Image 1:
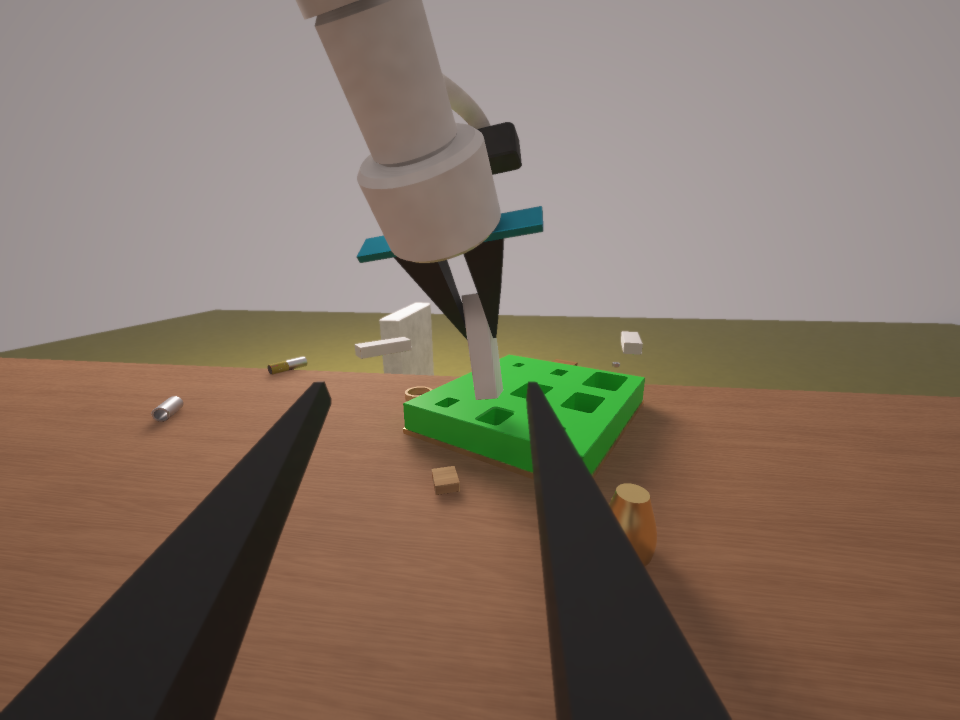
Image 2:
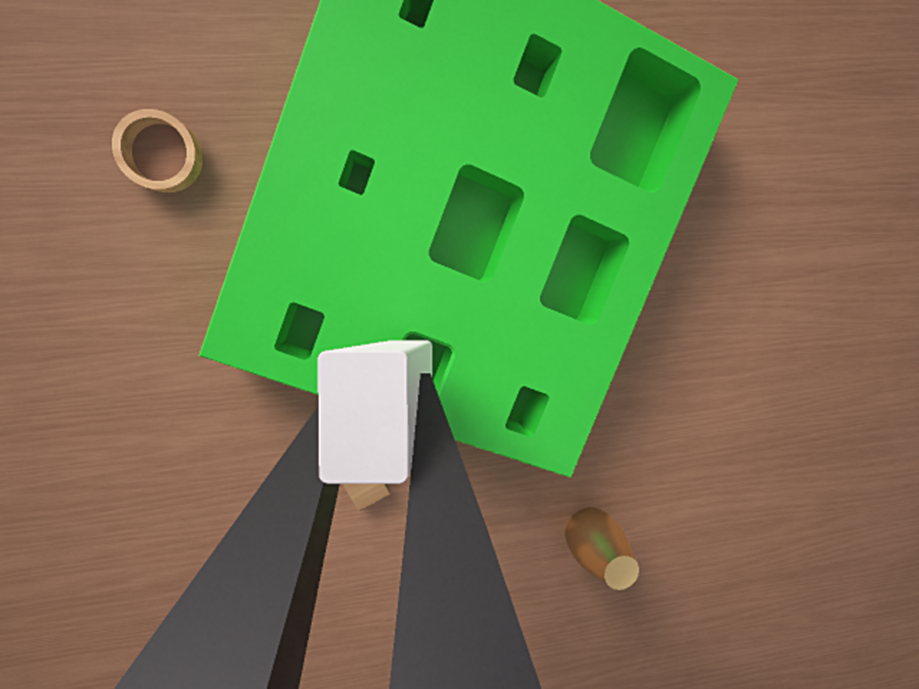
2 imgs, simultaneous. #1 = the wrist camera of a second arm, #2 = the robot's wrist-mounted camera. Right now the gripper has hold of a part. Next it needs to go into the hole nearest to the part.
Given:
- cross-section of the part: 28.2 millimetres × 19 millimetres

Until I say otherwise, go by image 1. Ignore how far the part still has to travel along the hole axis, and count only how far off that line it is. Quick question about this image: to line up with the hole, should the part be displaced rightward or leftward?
It should be displaced rightward.
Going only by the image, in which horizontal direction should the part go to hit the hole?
Rightward
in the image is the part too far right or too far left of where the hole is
too far left
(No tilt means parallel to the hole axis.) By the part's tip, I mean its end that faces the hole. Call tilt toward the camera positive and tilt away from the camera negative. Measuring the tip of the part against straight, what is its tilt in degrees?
+8°
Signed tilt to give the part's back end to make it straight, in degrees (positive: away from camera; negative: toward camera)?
-8°
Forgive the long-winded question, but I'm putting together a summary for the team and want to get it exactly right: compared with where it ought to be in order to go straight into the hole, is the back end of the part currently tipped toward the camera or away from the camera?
Away
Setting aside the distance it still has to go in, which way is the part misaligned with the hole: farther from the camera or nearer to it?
Farther
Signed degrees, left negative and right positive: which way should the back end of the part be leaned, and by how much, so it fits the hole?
+7°
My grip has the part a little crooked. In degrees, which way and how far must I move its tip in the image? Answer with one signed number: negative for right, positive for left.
7°
